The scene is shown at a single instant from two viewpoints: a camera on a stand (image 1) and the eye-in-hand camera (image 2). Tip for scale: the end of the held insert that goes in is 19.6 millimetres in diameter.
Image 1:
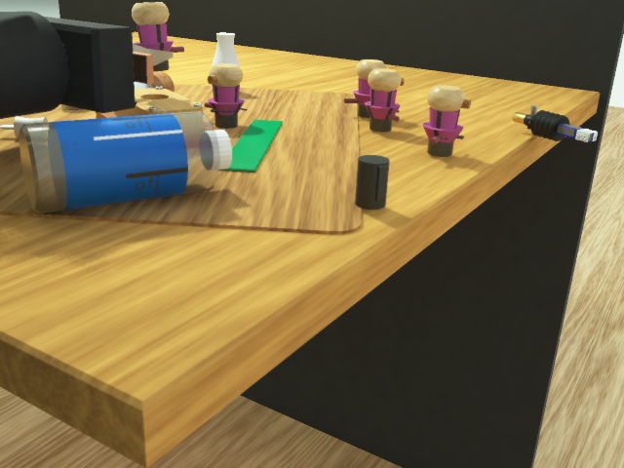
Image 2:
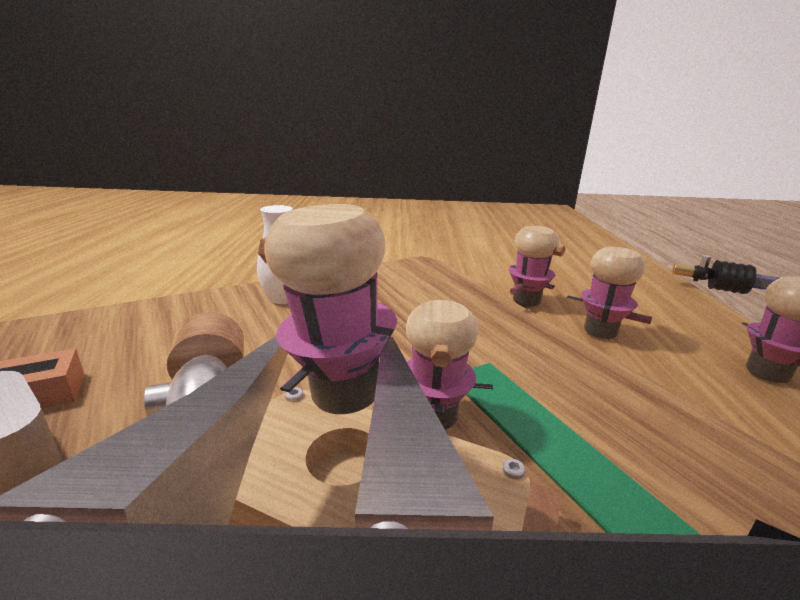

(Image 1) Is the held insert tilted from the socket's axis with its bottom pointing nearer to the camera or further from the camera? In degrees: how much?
Nearer, 3 degrees

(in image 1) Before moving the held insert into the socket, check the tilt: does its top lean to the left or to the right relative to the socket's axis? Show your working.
Bottom at [156, 70]
50 mm back along its center line: [149, 4]
If it were straight, that would be at [153, 4]
The difference has a component of 4.6 px to the left
At about 1.34 px/mm, that's 4.6 / 1.34 = 3.4 mm
Its top leans asin(3.4 / 50) = 4° that way, so its bottom points to the right
=> Left

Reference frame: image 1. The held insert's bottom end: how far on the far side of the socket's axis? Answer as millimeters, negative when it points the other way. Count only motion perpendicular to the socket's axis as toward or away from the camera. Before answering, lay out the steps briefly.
Image 1: bottom at [156, 70], socket at [154, 96]
Image 2: bottom at [347, 392], socket at [343, 454]
Let g be the gap along the axis, d the offset away from image 1's camera, and s the offset to the right in image 1
s ≈ 2.6 mm
In image 1 it looks 20.6 mm out along the axis: 0.98 g + 0.19 d = 20.6
In image 2 it looks 1.5 mm across the axis (right is positive): -0.59 d + 0.81 s = 1.5
Solving: g = 20.8 mm, d = 1.0 mm
=> 1.0
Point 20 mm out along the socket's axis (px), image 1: [153, 71]
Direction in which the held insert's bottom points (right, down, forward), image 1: [0.04, 0.94, 0.34]
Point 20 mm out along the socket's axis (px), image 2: [342, 400]
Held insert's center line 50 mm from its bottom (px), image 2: [322, 218]
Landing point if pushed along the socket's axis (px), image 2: [348, 447]
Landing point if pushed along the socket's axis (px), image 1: [158, 96]
